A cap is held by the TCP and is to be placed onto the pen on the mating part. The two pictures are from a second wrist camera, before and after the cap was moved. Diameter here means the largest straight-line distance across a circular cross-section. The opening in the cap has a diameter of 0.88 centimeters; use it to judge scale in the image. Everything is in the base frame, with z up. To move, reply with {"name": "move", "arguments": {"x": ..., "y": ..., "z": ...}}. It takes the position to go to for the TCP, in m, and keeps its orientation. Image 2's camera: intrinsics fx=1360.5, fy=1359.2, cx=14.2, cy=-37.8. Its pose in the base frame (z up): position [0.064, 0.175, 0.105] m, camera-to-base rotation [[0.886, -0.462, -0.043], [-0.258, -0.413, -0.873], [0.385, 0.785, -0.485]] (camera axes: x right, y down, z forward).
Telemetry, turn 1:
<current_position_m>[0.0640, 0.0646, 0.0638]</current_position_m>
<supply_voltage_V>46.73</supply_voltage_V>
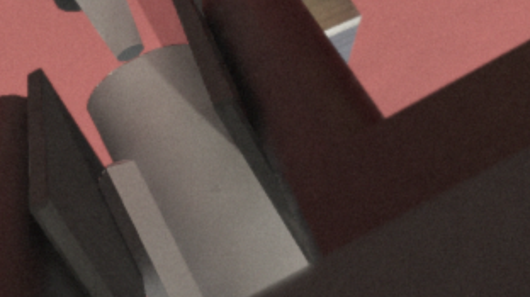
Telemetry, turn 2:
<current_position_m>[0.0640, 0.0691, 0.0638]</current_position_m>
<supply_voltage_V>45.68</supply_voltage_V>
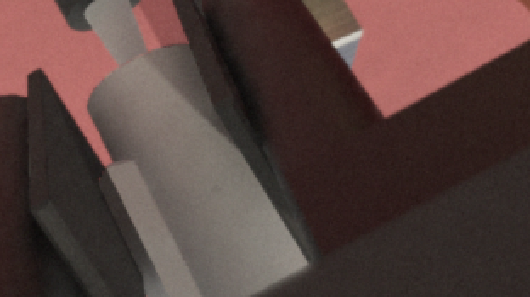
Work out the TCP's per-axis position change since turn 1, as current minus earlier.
[0.0000, 0.0045, 0.0000]

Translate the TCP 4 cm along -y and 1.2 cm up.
{"name": "move", "arguments": {"x": 0.0640, "y": 0.0291, "z": 0.0758}}
